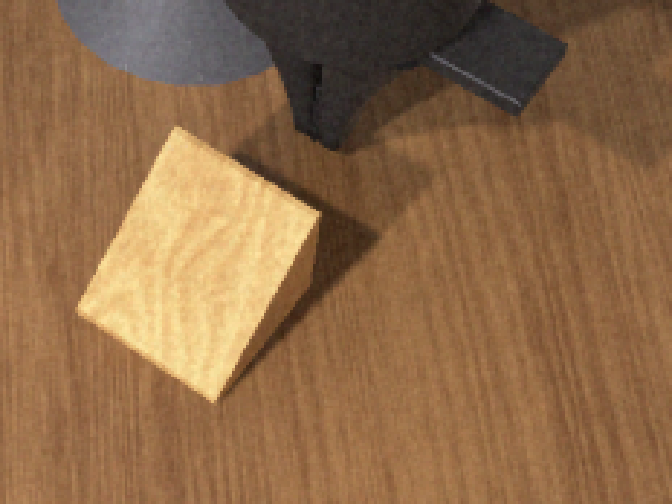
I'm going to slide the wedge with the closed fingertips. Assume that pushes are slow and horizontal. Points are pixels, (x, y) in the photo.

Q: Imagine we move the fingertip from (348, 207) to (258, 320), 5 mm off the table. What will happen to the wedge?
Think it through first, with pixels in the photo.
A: In the photo, it goes mostly down.
The center of mass is at (209, 258). Projected to the push's height, it's at (208, 273).
The push's line passes right of the center of mass.
Pushing down, right of the center of mass, turns it clockwise.
Answer: It slides, and turns clockwise by about 45° (seen from above).
